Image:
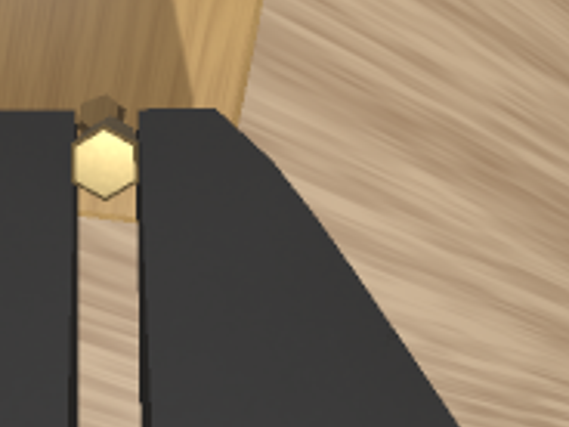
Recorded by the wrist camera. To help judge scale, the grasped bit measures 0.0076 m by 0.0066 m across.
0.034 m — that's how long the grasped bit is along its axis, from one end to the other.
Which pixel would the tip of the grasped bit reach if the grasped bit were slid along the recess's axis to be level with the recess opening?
(103, 122)
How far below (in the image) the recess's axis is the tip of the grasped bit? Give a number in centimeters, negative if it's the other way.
0.1
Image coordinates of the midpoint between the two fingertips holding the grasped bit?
(106, 132)
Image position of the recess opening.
(101, 119)
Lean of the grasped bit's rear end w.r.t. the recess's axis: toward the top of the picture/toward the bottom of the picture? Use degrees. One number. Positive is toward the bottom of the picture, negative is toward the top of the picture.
-12
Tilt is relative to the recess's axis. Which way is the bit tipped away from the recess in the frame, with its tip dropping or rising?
dropping
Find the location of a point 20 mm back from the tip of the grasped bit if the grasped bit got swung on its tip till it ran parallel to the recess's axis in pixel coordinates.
(128, 186)
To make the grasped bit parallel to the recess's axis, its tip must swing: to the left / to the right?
left
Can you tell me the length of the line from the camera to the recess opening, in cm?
11.5 cm
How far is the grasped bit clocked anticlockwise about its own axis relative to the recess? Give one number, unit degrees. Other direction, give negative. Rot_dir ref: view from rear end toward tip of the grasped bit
10
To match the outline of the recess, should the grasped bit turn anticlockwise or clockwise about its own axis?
clockwise
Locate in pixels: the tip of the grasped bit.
(111, 141)
